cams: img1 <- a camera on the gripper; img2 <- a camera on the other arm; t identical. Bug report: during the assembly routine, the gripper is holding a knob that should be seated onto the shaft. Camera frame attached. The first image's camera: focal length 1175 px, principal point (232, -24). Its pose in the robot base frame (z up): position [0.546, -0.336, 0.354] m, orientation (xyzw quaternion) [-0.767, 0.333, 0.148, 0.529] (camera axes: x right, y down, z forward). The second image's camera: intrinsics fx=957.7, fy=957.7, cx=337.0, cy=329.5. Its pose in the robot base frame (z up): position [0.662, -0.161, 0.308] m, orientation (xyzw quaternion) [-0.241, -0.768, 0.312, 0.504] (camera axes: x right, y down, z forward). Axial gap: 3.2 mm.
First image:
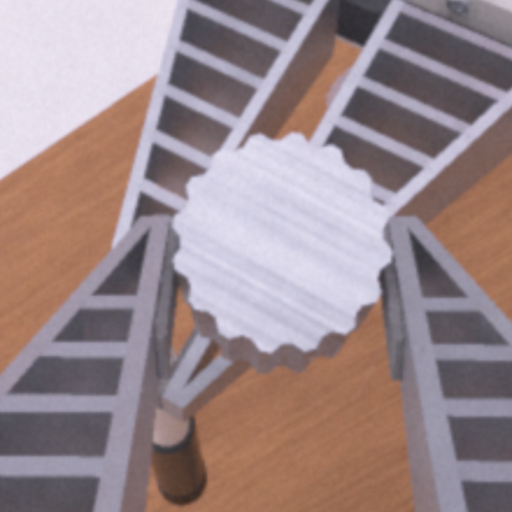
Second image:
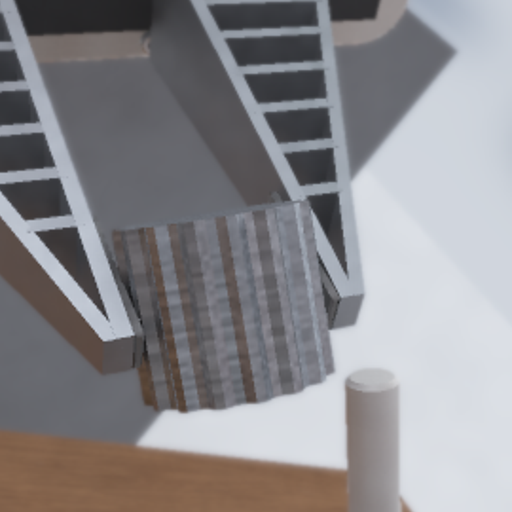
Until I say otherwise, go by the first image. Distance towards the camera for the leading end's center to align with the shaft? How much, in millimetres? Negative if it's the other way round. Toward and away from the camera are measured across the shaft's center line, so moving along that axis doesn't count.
-3.4
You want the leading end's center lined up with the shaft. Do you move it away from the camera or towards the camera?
Away
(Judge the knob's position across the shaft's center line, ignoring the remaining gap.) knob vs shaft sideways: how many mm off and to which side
20.8 mm, right
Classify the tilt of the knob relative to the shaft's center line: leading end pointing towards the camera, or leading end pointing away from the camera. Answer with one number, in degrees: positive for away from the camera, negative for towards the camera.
12
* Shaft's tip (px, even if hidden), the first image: (129, 283)
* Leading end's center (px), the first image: (276, 274)
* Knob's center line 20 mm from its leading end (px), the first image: (280, 245)
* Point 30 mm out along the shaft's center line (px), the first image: (104, 189)
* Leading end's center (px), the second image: (240, 384)
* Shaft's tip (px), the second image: (372, 376)
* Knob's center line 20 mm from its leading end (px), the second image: (215, 243)
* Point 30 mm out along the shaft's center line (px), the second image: (368, 177)
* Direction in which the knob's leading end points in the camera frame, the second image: [0.15, 0.97, 0.17]
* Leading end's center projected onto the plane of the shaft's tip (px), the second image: (241, 405)
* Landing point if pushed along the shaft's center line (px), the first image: (276, 283)
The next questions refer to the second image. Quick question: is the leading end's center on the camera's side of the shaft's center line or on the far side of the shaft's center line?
Camera's side
